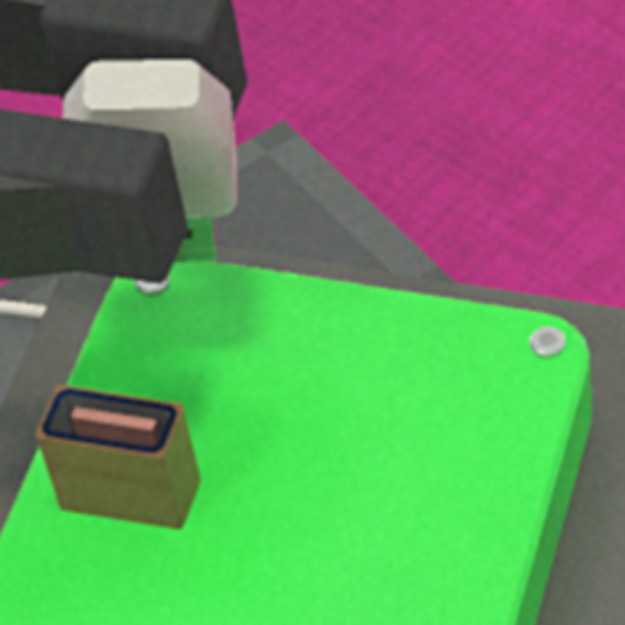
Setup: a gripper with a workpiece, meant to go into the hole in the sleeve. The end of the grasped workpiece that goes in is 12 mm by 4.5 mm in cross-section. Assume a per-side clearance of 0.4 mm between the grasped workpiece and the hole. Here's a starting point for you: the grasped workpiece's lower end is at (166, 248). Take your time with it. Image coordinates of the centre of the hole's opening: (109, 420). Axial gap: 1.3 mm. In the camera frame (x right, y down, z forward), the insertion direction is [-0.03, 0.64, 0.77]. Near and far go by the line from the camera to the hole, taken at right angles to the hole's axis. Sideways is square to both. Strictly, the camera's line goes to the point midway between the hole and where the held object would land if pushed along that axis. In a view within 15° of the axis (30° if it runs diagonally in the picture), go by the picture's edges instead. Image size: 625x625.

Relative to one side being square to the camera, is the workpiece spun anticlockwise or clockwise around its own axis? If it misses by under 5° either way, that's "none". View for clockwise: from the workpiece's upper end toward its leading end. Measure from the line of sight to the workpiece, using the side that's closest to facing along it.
clockwise
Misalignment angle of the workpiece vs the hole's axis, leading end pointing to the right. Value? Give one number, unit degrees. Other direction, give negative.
-3
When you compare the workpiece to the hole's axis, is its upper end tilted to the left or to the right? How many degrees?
right, 3°
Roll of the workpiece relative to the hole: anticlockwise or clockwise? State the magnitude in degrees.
anticlockwise, 17°
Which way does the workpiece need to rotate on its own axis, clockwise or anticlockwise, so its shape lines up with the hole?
clockwise
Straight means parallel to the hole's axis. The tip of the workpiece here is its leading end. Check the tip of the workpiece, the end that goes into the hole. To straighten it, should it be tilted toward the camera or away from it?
Toward the camera
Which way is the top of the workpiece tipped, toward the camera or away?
toward
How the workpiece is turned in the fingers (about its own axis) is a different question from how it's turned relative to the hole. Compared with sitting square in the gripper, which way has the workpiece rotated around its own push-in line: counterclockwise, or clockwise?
It has rotated counterclockwise, by 16 degrees.
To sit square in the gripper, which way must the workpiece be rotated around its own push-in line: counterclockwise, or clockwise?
It must be rotated clockwise, by 16 degrees.
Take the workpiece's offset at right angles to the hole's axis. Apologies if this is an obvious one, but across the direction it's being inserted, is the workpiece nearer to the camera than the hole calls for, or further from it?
further
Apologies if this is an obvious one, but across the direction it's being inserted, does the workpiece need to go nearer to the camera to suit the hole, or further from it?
nearer
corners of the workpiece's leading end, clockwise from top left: (115, 235), (217, 232), (217, 262), (114, 265)
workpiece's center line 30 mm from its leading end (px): (141, 85)
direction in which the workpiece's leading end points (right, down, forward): [-0.10, 0.60, 0.79]
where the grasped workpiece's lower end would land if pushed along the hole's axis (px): (167, 255)
